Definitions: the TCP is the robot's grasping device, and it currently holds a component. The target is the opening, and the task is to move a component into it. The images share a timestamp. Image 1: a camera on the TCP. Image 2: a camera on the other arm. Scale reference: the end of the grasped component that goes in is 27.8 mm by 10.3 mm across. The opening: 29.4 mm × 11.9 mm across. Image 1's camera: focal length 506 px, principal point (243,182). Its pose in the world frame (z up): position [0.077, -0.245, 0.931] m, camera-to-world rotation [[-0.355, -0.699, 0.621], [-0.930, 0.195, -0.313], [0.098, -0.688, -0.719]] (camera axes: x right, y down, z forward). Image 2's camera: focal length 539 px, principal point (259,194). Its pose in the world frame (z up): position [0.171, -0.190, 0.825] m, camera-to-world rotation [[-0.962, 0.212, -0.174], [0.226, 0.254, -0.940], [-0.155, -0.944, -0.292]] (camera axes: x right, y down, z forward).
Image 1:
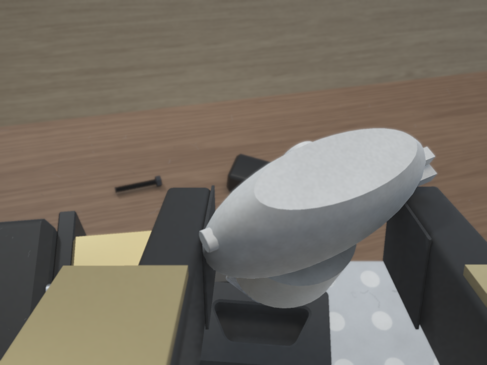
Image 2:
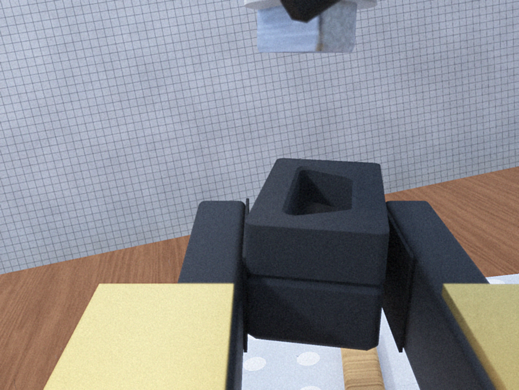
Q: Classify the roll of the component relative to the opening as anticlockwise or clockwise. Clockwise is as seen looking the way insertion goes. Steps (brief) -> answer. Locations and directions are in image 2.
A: Across its tip, its midline runs from (283,51) to (329,52)
Matched to the opening, that would run from (281,52) to (333,52)
So it's rolled about 31° anticlockwise
=> anticlockwise
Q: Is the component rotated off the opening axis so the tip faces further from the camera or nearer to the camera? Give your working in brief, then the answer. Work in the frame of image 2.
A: If it were straight, the component would be seen about 85° from end-on
It's seen about 91° from end-on
Its tail end leans 91 - 85 = 6° further from the camera, so its tip points nearer to the camera
=> nearer
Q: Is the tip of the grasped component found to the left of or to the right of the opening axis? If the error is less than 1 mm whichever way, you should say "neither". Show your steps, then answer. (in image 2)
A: Tip at (307,52), opening at (322,188)
Gap along the axis ≈ 26.5 mm
Pushed straight in, it lands at (302,184)
Its miss has a component of 20.3 px to the left
Scale that way ≈ 4.91 px/mm
Offset = 20.3 / 4.91 = 4.1 mm
=> left
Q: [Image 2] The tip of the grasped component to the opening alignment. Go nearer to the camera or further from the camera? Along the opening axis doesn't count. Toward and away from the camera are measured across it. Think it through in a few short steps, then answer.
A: Image 2: tip at (307,52), opening at (322,188)
Image 1: tip at (279,274), opening at (261,323)
Let g be the gap along the axis, d the offset away from image 2's camera, and s the offset to the right in image 2
s ≈ -4.1 mm
In image 2 it looks 25.7 mm out along the axis: 0.95 g + 0.33 d + 0.01 s = 25.7
In image 1 it looks 0.6 mm across the axis (right is positive): 0.95 d + 0.32 s = 0.6
Solving: g = 26.4 mm, d = 2.0 mm
=> nearer
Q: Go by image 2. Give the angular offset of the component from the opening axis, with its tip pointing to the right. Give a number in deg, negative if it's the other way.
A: 0
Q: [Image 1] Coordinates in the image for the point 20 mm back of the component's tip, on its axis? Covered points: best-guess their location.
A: (298,239)
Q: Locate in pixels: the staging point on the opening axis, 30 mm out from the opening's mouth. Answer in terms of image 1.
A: (273,284)
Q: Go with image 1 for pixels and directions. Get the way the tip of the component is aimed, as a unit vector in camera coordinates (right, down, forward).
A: [-0.17, 0.55, 0.81]
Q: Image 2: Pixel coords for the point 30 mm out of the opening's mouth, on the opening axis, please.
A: (330,33)
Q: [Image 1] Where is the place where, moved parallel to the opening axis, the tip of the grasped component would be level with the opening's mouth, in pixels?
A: (267,310)
